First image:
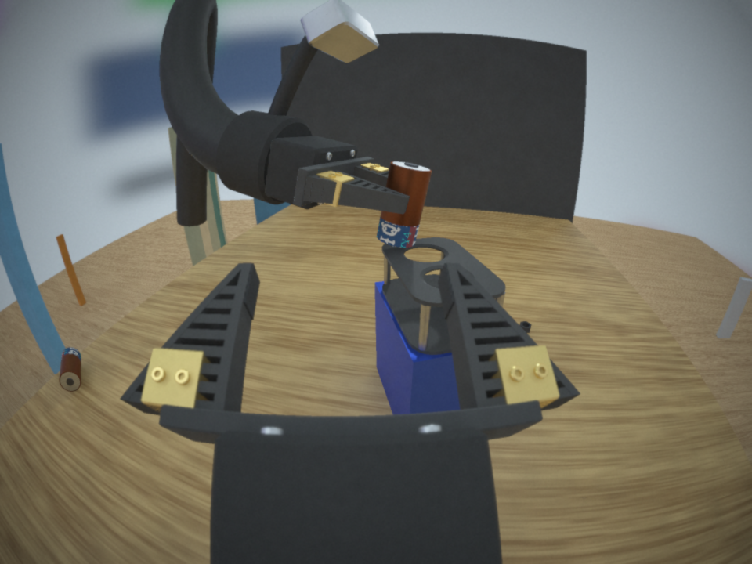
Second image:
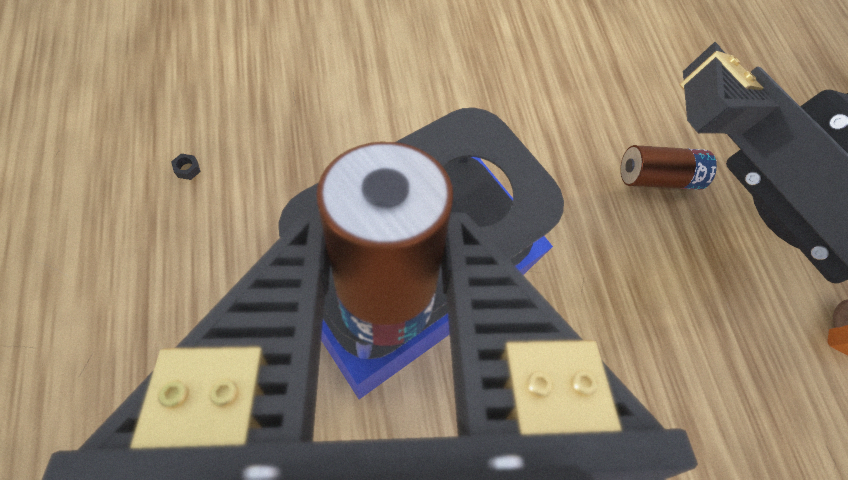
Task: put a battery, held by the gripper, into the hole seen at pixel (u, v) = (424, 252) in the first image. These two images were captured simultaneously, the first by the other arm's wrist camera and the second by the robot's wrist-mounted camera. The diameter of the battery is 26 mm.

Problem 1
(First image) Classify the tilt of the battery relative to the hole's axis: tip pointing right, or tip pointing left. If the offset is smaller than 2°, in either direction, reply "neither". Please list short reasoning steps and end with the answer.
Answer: Tip at (395, 239)
50 mm back along its center line: (411, 166)
If it were straight, that would be at (395, 164)
The difference has a component of 15.5 px right
At about 1.63 px/mm, that's 15.5 / 1.63 = 9.5 mm
Its top leans asin(9.5 / 50) = 11° that way, so its tip points left
Answer: left

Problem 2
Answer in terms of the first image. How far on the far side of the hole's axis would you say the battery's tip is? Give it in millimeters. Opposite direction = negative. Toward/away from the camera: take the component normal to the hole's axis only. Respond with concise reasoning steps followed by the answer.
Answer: The first image: tip at (395, 239), hole at (424, 252)
The second image: tip at (386, 301), hole at (384, 243)
Let g be the gap along the axis, d the offset away from the first image's camera, and s the offset to the right in the first image
s ≈ -19.4 mm
In the first image it looks 7.3 mm out along the axis: 0.93 g + 0.38 d + 0.02 s = 7.3
In the second image it looks 2.6 mm across the axis (right is positive): -0.93 d - 0.37 s = 2.6
Solving: g = 6.3 mm, d = 4.9 mm
Answer: 4.9

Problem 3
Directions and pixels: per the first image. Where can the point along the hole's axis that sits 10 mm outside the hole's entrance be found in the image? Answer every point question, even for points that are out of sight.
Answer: (425, 237)

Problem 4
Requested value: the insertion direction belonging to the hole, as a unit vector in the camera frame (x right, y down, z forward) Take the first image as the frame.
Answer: [0.02, 0.89, 0.46]

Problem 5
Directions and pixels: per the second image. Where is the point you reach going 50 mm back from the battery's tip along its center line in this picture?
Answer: (385, 189)

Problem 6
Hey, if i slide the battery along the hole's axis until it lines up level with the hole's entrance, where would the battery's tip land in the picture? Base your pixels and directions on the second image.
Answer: (385, 307)

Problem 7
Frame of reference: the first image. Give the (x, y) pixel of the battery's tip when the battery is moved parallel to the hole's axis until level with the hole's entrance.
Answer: (395, 248)
